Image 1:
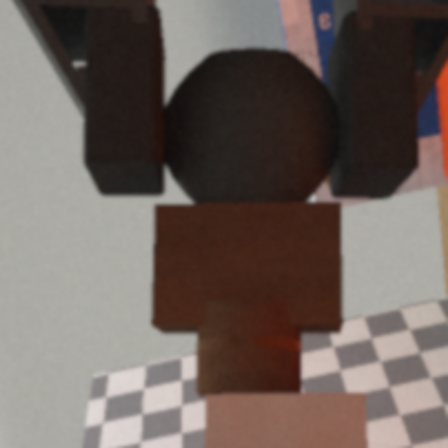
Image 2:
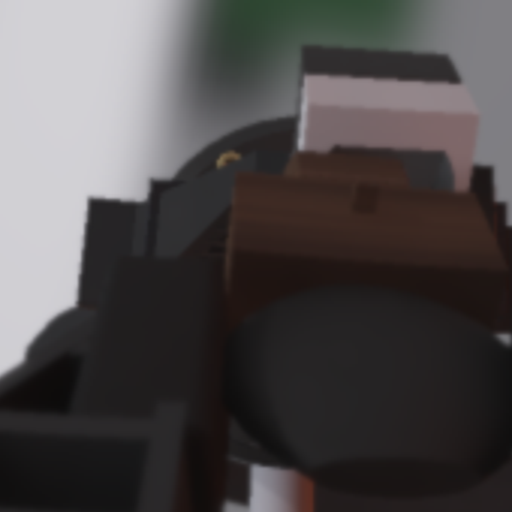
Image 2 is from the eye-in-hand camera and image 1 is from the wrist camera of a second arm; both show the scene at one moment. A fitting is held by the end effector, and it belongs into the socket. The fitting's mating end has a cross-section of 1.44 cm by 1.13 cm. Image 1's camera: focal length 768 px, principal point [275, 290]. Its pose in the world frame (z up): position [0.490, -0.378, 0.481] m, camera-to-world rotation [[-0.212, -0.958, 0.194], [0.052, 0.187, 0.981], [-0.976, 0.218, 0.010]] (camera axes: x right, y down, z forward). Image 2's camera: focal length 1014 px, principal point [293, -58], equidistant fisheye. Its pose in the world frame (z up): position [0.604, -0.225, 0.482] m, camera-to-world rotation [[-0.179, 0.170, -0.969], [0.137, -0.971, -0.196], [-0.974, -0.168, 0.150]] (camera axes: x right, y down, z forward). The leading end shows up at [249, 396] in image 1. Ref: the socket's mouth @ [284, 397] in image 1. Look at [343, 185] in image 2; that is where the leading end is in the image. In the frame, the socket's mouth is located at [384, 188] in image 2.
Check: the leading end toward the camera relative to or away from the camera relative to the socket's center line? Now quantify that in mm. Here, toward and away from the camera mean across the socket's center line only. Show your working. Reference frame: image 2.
Image 2: leading end at [343, 185], socket at [384, 188]
Image 1: leading end at [249, 396], socket at [284, 397]
Let g be the gap along the axis, d the offset away from image 2's camera, and s the offset to the right in image 2
s ≈ -4.6 mm
In image 2 it looks -1.5 mm out along the axis: 0.44 g + 0.9 d + 0.04 s = -1.5
In image 1 it looks 0.2 mm out along the axis: 1.0 g + 0.05 d - 0.01 s = 0.2
Solving: g = 0.2 mm, d = -1.6 mm
Answer: toward, 1.6 mm
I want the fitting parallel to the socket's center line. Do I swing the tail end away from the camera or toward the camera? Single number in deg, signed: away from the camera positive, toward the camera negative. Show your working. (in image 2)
Leading end at [343, 185]
50 mm back along its center line: [396, 477]
If it were straight, that would be at [387, 476]
The difference has a component of 3.4 px away from the camera
At about 9.94 px/mm, that's 3.4 / 9.94 = 0.3 mm
Its tail end leans asin(0.3 / 50) = 0° that way
Answer: 0
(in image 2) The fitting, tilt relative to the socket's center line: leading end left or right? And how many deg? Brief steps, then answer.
Leading end at [343, 185]
50 mm back along its center line: [396, 477]
If it were straight, that would be at [387, 476]
The difference has a component of 8.3 px right
At about 14.09 px/mm, that's 8.3 / 14.09 = 0.6 mm
Its tail end leans asin(0.6 / 50) = 1° that way, so its leading end points left
Answer: left, 1 deg
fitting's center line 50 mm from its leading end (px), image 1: [250, 55]
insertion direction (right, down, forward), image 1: [0.01, 0.98, -0.19]
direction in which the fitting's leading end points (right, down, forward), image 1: [0.00, 0.98, -0.19]
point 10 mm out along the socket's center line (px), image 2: [394, 228]
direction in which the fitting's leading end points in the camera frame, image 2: [-0.03, -0.20, 0.98]
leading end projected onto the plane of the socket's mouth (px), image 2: [343, 184]
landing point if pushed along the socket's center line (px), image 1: [249, 398]
